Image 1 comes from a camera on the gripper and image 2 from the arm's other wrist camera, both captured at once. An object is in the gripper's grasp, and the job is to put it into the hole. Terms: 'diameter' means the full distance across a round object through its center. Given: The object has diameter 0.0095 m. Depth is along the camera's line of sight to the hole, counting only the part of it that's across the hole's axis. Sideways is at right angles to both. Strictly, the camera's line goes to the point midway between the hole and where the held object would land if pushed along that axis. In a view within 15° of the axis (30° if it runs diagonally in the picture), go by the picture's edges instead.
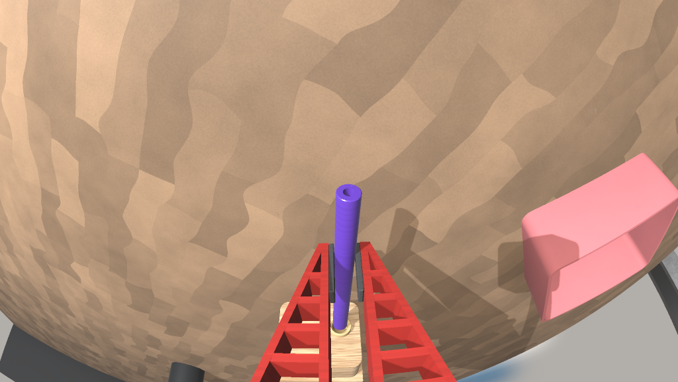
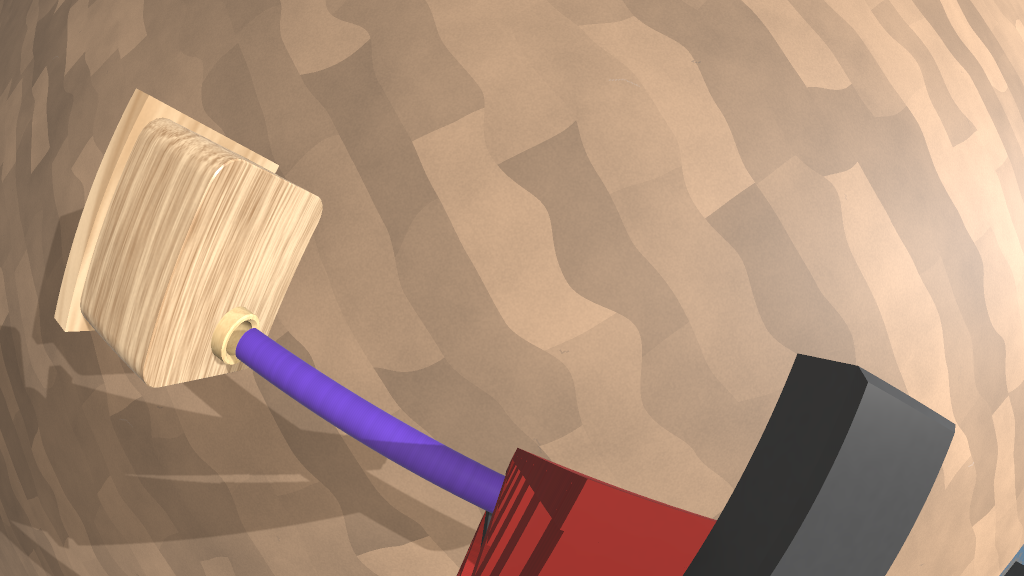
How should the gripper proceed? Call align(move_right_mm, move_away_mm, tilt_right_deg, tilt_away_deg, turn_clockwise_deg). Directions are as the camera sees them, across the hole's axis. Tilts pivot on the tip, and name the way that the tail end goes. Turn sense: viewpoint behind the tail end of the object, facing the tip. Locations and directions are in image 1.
align(0.0, -0.3, 0, 0, 0)
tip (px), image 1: (340, 323)
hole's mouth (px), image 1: (340, 325)
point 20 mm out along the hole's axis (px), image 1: (340, 312)
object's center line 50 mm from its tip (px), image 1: (342, 287)
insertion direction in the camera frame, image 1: [-0.04, 0.75, 0.66]
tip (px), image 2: (247, 344)
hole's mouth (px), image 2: (242, 340)
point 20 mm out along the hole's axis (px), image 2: (299, 380)
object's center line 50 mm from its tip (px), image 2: (408, 447)
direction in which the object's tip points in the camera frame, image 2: [-0.89, -0.46, 0.05]
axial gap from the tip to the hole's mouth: 2 mm
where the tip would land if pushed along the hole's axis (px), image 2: (242, 340)
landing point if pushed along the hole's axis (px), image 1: (340, 324)
